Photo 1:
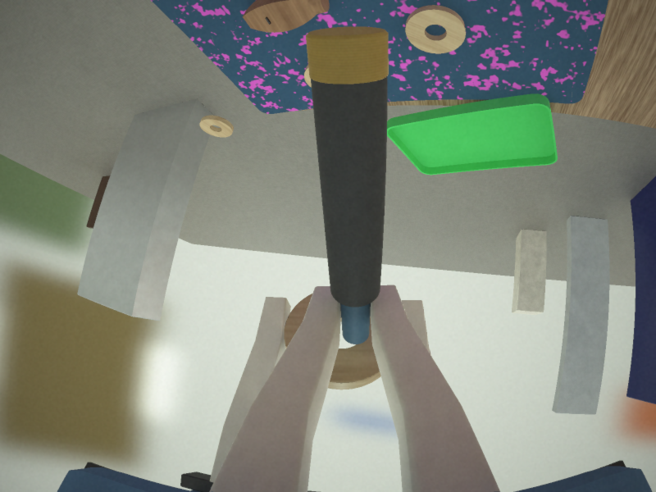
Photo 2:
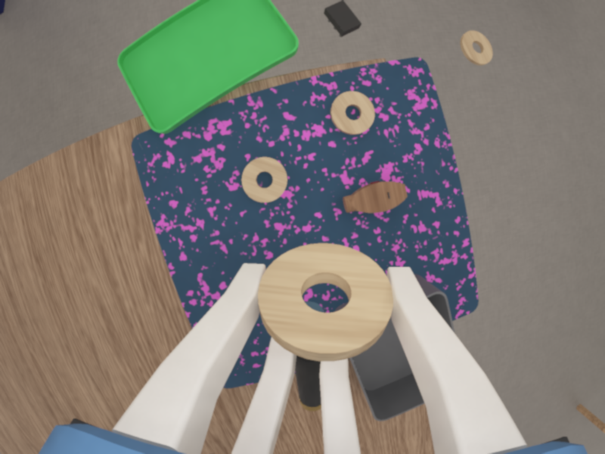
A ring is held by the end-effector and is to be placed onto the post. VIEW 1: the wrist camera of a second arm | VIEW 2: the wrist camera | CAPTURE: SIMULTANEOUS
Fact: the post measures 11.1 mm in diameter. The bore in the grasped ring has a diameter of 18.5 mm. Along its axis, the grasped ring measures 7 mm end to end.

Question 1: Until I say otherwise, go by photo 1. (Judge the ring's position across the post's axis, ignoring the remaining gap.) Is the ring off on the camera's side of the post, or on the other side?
the other side
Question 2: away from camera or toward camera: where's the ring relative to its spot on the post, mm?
away from camera, 3.9 mm
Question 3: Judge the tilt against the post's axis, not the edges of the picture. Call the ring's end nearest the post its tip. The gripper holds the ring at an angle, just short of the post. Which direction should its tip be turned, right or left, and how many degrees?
Left, 3 degrees
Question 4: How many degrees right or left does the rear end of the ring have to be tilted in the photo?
3° right.
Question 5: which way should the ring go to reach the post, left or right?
right
